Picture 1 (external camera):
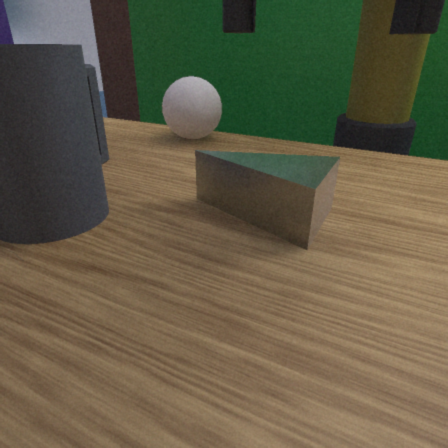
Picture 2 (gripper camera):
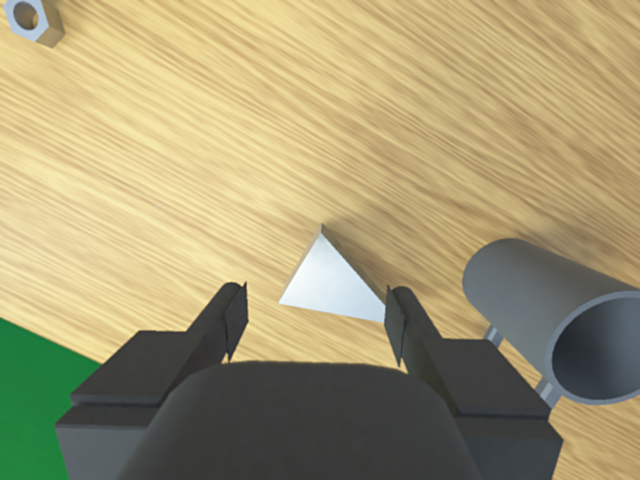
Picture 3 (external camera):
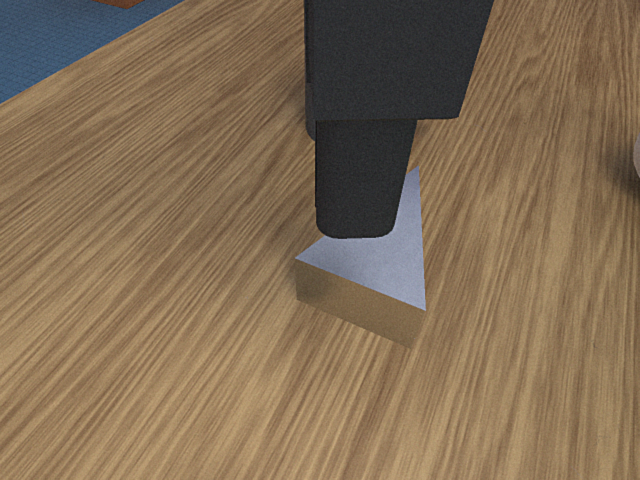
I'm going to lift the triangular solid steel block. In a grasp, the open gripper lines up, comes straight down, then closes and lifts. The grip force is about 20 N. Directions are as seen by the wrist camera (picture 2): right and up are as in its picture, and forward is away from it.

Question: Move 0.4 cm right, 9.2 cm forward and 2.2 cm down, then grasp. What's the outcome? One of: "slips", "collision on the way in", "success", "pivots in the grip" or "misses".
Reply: collision on the way in
